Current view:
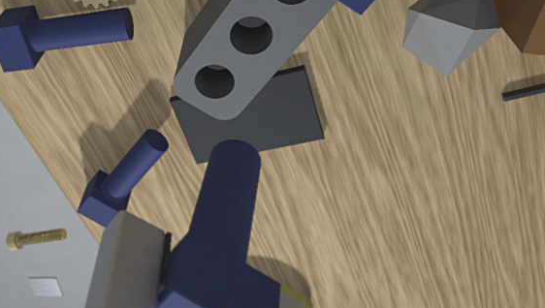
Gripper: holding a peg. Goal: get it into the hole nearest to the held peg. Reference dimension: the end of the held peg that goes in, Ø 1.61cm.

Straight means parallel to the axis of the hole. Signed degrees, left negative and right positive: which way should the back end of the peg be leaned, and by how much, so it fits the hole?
+5°
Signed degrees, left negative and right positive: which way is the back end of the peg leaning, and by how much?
-5°
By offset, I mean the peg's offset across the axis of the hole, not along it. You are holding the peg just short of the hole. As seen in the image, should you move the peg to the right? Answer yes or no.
Yes
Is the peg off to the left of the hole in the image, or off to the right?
It's off to the left.
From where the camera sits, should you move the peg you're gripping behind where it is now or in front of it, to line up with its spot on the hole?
In front
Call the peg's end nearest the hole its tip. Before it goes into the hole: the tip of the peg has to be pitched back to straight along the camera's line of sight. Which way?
Toward the lens
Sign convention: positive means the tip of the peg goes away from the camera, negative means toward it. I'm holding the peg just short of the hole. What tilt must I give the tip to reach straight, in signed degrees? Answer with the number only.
-4
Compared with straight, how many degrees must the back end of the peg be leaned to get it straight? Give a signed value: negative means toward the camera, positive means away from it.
+4°
